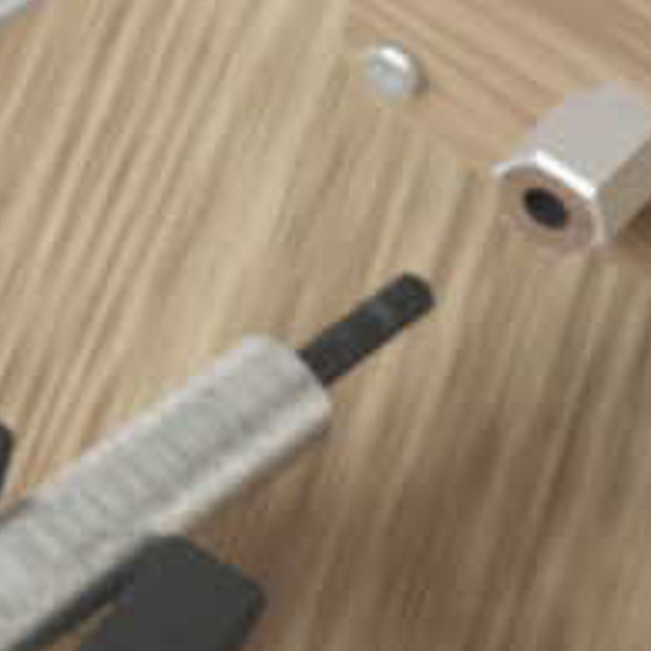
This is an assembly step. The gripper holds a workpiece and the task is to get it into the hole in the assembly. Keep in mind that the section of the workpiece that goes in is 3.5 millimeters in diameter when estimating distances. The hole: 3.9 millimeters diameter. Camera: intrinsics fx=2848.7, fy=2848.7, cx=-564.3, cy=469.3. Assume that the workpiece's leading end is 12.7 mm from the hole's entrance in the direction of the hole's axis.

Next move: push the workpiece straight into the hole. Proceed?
Not yet. Tilt the workpiece's back end 7° right, pivoting on its tip. Move the workpiece 2.3 mm right. Then slide it straight in.
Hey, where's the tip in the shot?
(420, 288)
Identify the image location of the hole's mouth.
(545, 208)
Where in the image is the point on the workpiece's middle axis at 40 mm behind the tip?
(11, 591)
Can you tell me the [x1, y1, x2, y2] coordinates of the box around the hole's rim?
[522, 187, 569, 229]
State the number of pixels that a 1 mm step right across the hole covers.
13.8
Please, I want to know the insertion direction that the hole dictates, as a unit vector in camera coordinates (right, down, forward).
[0.71, -0.62, 0.32]
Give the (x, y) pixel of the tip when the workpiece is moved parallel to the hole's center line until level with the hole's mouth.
(523, 185)
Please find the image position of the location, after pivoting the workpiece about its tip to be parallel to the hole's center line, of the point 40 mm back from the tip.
(66, 641)
